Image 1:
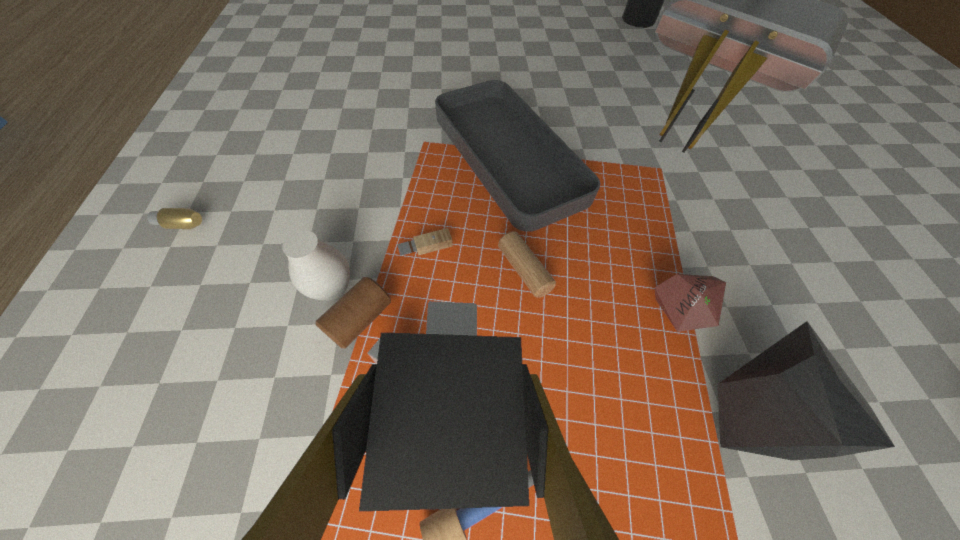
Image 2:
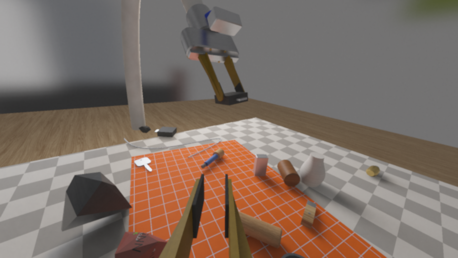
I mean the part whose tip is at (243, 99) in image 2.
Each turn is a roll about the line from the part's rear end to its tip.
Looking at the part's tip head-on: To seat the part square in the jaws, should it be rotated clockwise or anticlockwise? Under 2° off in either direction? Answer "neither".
clockwise
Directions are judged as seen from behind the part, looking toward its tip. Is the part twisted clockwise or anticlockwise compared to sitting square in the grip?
clockwise
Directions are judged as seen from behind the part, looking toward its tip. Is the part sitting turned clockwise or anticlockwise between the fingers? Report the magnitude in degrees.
clockwise, 7°
